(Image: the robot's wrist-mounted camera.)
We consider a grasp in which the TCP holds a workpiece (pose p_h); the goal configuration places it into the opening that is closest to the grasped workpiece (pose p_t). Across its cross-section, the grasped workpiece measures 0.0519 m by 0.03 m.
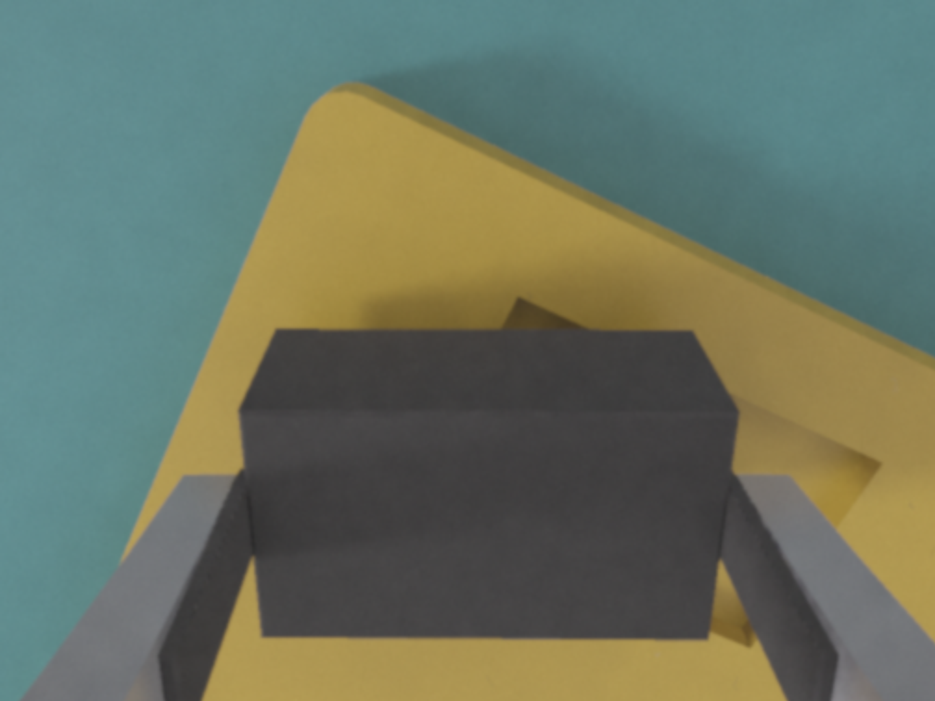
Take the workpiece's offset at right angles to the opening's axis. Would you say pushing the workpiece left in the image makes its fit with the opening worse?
Yes
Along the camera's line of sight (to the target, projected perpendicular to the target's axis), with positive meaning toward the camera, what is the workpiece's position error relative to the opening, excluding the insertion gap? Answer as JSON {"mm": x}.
{"mm": 15.7}
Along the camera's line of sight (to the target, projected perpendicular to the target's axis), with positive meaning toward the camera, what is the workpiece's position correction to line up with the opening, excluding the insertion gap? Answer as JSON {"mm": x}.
{"mm": -15.7}
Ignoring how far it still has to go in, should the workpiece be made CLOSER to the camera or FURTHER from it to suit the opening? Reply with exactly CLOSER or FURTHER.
FURTHER
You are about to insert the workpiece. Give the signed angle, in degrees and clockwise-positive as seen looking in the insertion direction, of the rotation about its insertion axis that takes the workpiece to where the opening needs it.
+25.4°
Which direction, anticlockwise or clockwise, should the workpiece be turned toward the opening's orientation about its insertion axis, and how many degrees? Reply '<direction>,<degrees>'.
clockwise,25.4
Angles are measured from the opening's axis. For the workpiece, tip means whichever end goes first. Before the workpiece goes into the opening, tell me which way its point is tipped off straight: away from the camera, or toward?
Toward
